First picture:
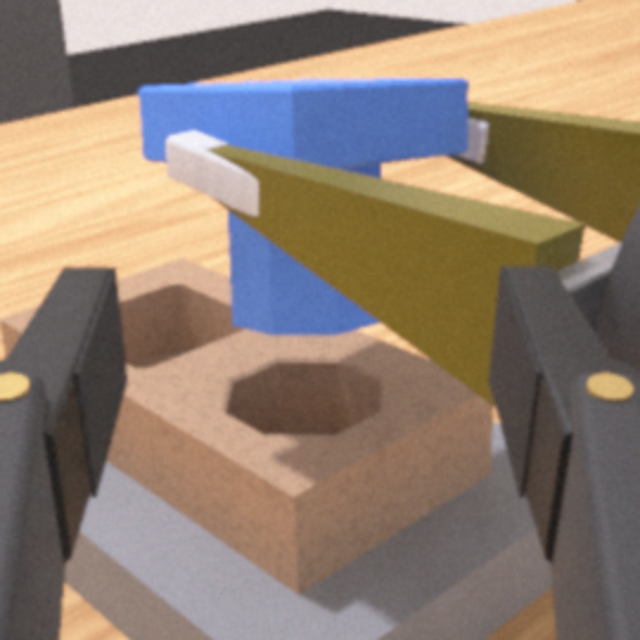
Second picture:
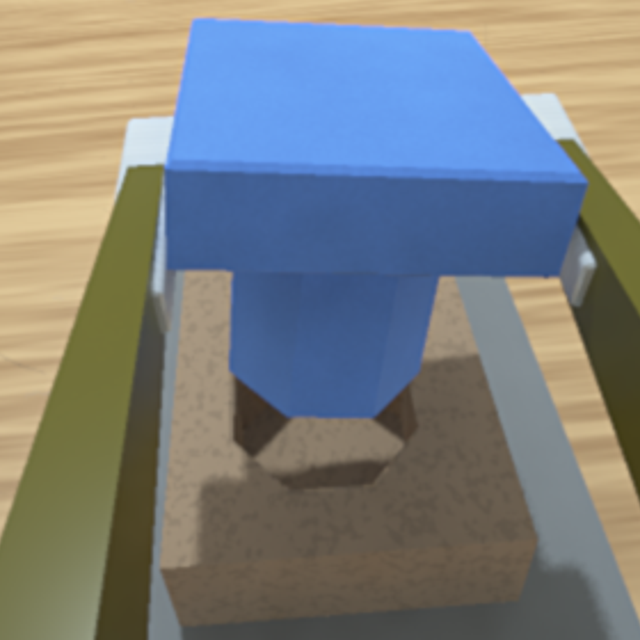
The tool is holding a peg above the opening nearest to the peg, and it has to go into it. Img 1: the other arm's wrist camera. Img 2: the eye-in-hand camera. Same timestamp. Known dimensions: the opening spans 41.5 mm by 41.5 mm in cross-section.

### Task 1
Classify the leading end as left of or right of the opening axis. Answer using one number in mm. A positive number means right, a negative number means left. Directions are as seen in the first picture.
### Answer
2.1

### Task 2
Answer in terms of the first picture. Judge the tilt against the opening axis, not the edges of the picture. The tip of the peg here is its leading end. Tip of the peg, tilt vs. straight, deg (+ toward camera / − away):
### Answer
10.6°

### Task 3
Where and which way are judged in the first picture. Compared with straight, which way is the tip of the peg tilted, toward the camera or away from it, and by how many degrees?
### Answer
Toward the camera, 10.6°

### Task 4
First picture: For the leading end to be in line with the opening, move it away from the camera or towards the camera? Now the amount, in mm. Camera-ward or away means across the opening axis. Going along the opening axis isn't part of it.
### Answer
Away, 2.2 mm

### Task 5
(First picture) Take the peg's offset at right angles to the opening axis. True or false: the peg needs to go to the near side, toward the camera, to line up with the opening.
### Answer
False
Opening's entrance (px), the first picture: x=304, y=393
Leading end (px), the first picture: x=308, y=316
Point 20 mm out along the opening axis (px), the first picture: x=301, y=327
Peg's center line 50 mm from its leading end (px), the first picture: x=303, y=122
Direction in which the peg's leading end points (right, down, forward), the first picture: [0.03, 0.97, 0.23]
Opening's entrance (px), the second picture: x=322, y=397
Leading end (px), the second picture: x=321, y=342
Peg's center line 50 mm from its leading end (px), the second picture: x=347, y=132
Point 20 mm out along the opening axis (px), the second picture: x=320, y=343
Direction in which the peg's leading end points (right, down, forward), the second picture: [-0.07, 0.88, 0.47]
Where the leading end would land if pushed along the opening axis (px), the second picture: x=323, y=409
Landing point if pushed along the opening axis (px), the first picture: x=311, y=397

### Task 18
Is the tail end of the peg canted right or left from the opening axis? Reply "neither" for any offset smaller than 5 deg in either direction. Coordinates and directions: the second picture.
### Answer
Right

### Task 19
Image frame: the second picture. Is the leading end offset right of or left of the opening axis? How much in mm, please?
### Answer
Right, 0.2 mm
